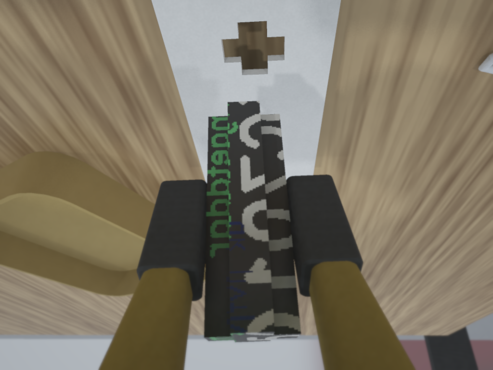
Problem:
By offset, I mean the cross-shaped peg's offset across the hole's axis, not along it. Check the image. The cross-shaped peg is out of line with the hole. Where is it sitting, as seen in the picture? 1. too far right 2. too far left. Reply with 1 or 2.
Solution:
2

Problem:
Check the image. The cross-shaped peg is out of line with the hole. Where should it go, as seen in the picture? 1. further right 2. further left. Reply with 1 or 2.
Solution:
1

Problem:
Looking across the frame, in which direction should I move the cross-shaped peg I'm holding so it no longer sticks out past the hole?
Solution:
To the right.

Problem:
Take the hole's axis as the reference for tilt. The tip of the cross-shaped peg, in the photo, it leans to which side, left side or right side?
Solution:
left

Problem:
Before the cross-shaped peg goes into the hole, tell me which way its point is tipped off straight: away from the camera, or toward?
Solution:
Toward

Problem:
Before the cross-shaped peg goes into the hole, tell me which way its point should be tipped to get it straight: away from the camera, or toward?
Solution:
Away

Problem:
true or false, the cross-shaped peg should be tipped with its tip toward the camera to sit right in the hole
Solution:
false

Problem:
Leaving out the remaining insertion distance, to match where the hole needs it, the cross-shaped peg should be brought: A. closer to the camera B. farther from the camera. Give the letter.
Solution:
A

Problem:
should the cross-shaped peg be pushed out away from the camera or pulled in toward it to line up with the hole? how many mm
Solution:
pulled in toward the camera, 0.8 mm

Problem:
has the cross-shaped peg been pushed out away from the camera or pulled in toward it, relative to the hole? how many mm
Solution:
pushed out away from the camera, 0.8 mm

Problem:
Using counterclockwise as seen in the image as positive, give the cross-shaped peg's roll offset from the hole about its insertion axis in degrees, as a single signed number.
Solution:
-3
